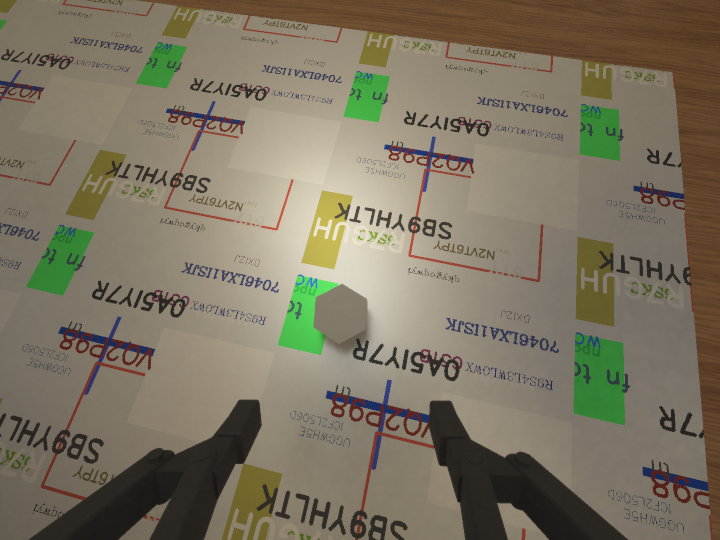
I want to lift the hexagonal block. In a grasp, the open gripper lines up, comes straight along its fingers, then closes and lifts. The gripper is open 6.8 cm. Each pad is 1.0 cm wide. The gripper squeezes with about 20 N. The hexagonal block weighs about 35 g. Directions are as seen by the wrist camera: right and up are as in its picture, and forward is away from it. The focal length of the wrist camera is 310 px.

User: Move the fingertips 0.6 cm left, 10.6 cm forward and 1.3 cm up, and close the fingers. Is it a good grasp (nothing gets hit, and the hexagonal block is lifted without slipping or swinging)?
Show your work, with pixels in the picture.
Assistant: Open fingertips: [298, 329] and [388, 329]
Their height above the table: 1.4 cm
Way in: clear.
The fingers overlap it by 2.2 cm from their tips.
Width at the pads: 3.6 cm
Once gripped, the pads press on it head-on.
Weight: about 35 g
Center of mass: [342, 316]
The pads can hold that.
Answer: Yes.
